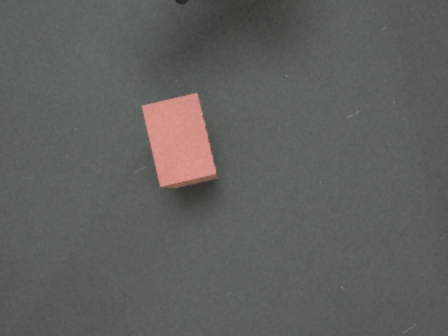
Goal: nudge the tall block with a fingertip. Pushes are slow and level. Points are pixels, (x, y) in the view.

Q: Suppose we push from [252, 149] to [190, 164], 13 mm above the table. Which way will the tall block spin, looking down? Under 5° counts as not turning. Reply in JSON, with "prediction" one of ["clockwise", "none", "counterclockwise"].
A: {"prediction": "clockwise"}
